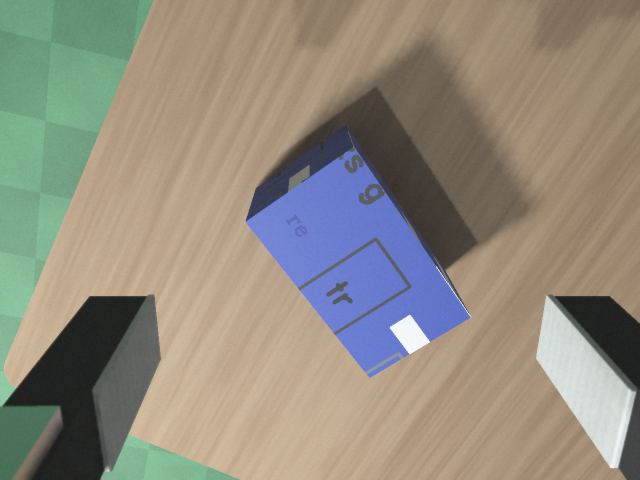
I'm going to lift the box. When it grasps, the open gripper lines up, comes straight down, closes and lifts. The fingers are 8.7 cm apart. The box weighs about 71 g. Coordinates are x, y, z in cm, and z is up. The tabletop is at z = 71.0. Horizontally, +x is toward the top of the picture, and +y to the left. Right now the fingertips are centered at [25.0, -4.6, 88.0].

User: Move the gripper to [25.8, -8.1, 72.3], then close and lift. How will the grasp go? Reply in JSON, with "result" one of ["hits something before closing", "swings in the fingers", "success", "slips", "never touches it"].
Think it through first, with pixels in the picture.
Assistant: Open fingertips: [308, 150] and [490, 151]
Their height above the table: 1.3 cm
Way in: a finger hits the box at [305, 188].
Answer: {"result": "hits something before closing"}

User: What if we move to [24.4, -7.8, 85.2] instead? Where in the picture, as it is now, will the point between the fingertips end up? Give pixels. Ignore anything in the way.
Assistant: [456, 295]

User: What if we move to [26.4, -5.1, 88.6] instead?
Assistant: [375, 284]
